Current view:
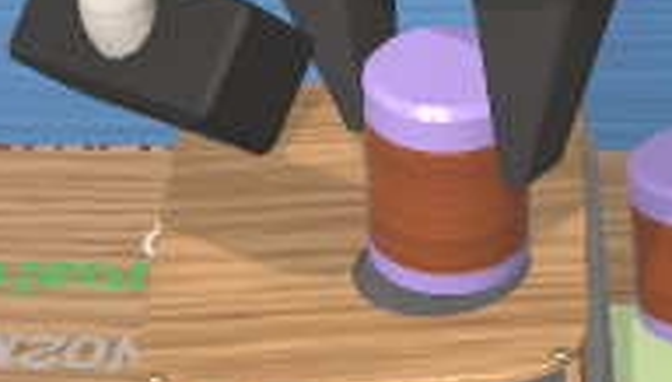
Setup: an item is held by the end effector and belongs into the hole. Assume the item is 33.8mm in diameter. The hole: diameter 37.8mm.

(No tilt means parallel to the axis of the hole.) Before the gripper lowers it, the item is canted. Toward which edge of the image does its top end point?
Right
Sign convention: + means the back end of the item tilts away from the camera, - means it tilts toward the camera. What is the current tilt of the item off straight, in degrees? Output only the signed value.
-4
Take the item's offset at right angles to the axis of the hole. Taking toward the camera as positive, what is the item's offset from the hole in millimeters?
-2.1 mm
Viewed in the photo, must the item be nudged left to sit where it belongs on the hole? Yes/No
Yes
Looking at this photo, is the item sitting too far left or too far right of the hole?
It's sitting too far right.
